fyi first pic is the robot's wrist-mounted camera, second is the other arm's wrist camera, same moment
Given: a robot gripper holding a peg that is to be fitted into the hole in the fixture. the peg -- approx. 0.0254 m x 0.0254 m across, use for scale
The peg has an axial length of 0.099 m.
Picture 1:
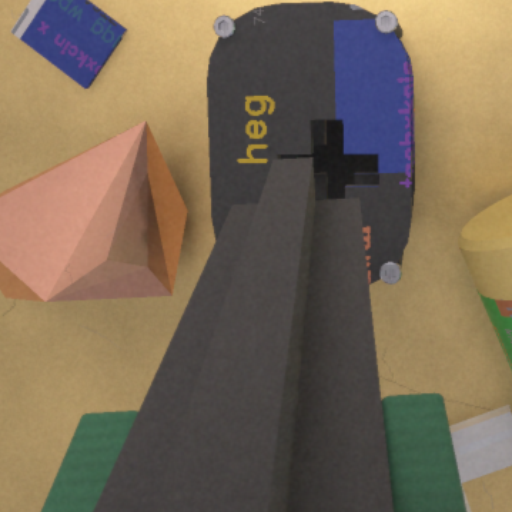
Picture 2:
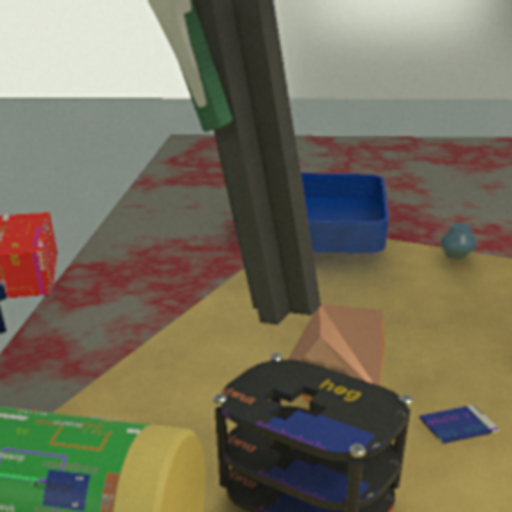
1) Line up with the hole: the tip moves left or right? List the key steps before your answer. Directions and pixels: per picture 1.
Tip at [297, 220], hole at [327, 170]
Gap along the axis ≈ 39.7 mm
Pushed straight in, it lands at [325, 189]
Its miss has a component of 2.4 px left
Scale that way ≈ 3.88 px/mm
Offset = 2.4 / 3.88 = 0.6 mm
So: right
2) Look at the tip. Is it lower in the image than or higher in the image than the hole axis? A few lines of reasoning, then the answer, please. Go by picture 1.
Tip at [297, 220], hole at [327, 170]
Gap along the axis ≈ 39.7 mm
Pushed straight in, it lands at [325, 189]
Its miss has a component of 18.6 px down in the image
Scale that way ≈ 3.9 px/mm
Offset = 18.6 / 3.9 = 4.8 mm
So: lower
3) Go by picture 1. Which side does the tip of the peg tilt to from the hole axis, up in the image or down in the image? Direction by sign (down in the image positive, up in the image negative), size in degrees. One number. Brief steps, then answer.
Tip at [297, 220]
50 mm back along its center line: [277, 343]
If it were straight, that would be at [228, 294]
The difference has a component of 49.4 px down in the image
At about 7.4 px/mm, that's 49.4 / 7.4 = 6.7 mm
Its rear end leans asin(6.7 / 50) = 8° that way, so its tip points up in the image
So: -8
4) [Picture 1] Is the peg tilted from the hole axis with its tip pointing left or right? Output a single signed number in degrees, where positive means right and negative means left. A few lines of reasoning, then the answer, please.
Tip at [297, 220]
50 mm back along its center line: [277, 343]
If it were straight, that would be at [228, 294]
The difference has a component of 47.2 px right
At about 7.4 px/mm, that's 47.2 / 7.4 = 6.4 mm
Its rear end leans asin(6.4 / 50) = 7° that way, so its tip points left
So: -7
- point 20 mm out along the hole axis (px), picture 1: [315, 182]
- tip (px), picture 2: [286, 307]
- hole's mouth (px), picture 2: [294, 402]
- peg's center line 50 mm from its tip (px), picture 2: [260, 168]
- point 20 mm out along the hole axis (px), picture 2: [295, 358]
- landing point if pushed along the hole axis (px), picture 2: [285, 398]
